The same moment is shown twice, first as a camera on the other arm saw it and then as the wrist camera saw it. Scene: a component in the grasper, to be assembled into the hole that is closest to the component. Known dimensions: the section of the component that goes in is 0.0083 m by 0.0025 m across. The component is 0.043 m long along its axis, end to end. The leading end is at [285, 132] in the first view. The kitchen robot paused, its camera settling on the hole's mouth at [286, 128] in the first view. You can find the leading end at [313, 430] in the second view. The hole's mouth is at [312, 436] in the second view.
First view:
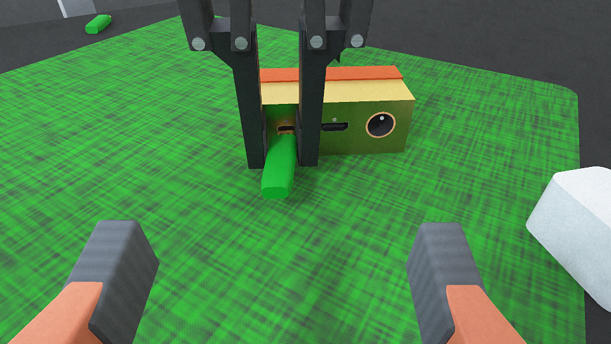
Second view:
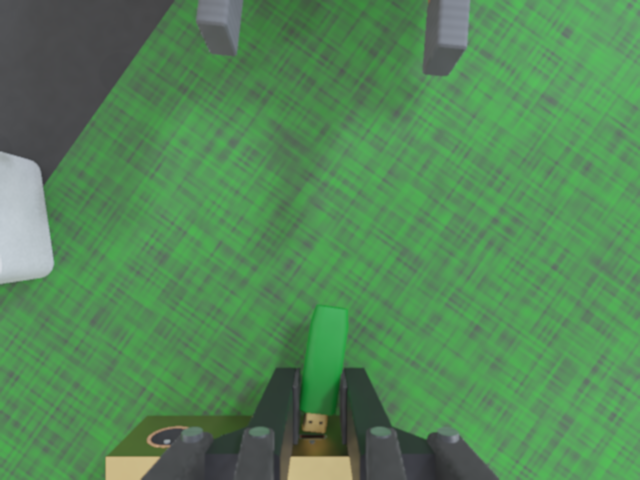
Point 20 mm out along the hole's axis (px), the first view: [288, 151]
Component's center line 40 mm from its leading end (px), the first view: [275, 187]
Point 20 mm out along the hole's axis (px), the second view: [312, 378]
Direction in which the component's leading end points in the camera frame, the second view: [-0.15, 0.99, -0.06]
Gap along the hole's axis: 1.4 mm
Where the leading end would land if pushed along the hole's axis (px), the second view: [313, 434]
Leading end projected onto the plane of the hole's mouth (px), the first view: [285, 130]
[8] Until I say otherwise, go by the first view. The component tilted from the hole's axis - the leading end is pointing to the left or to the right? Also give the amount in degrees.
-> Right, 9 deg
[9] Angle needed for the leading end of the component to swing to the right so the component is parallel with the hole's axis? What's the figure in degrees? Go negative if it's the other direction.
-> -9
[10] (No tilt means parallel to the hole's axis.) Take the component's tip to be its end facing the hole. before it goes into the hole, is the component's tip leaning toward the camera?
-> yes
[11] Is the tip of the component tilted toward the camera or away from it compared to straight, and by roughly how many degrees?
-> Toward the camera, 2°
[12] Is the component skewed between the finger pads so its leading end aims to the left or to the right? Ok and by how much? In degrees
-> Right, 9 deg
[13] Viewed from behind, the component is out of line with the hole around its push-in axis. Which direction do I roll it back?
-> Clockwise
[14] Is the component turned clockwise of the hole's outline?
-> No.
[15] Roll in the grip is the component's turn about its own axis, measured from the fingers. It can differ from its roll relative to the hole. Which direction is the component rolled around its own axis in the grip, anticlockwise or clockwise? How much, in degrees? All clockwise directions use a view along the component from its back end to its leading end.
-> Anticlockwise, 9 deg
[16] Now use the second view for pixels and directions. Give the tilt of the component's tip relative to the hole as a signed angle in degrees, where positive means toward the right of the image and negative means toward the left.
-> -9°
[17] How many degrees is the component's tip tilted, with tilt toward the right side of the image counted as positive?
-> -9°
